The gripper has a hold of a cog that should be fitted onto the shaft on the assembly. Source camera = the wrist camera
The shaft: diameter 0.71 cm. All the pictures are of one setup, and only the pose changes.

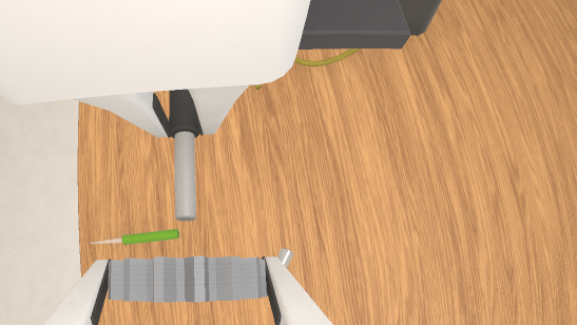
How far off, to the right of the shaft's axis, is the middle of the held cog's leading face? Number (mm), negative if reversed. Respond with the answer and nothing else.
0.0
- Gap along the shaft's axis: 14.9 mm

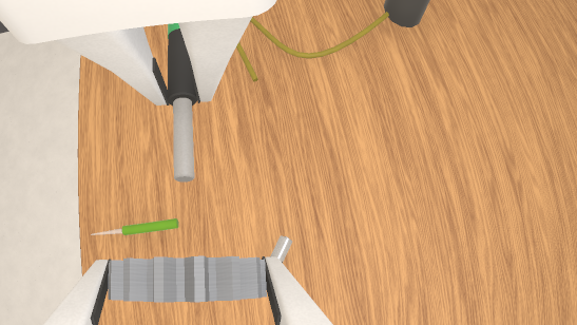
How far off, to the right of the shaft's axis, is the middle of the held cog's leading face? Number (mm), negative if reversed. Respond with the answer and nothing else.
0.0
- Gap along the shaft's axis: 29.1 mm

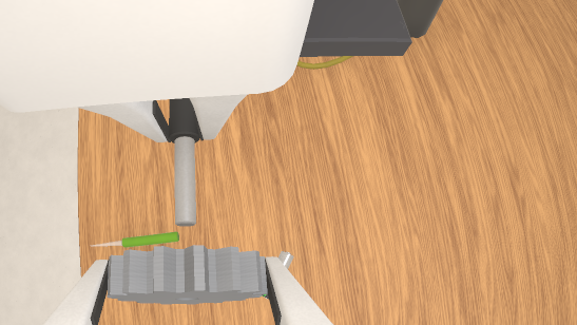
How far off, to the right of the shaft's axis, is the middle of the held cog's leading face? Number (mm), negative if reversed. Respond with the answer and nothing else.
0.0
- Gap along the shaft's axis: 12.8 mm

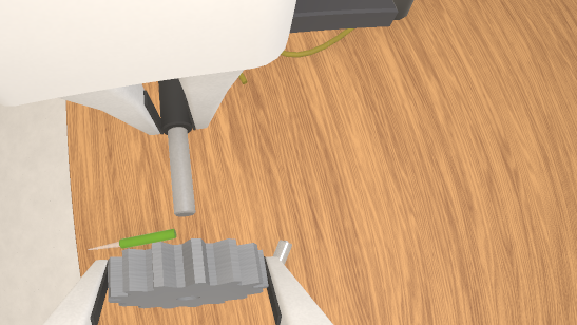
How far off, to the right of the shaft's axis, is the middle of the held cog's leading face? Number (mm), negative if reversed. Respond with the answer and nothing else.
-1.4
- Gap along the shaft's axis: 15.7 mm

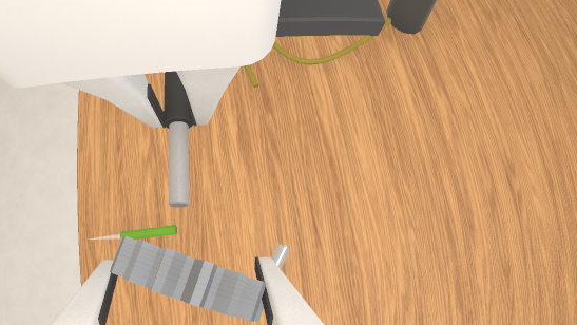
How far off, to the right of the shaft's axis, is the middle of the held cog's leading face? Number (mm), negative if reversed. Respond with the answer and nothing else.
5.1
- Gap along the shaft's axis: 20.5 mm

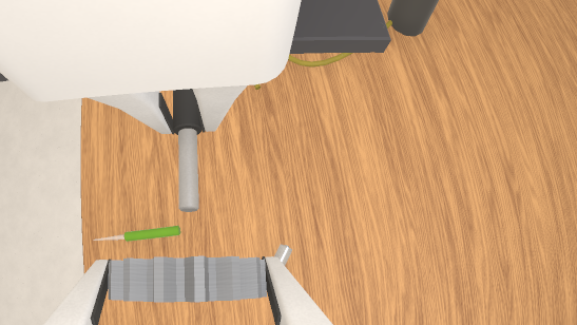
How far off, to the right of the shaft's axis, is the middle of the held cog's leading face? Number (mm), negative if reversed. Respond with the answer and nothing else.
-1.2
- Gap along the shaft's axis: 19.8 mm

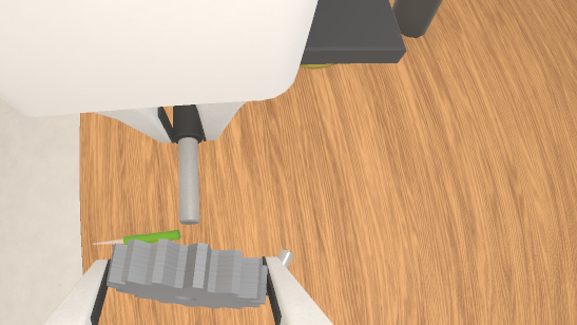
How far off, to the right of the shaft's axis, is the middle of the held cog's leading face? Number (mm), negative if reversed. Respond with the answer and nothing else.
-0.3
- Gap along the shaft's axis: 14.1 mm

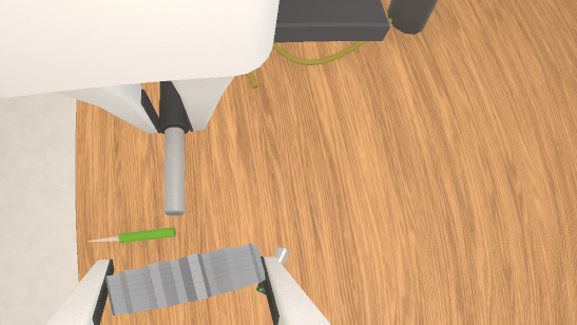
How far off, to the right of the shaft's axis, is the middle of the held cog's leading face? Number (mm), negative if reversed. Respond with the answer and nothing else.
2.0
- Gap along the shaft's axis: 17.0 mm
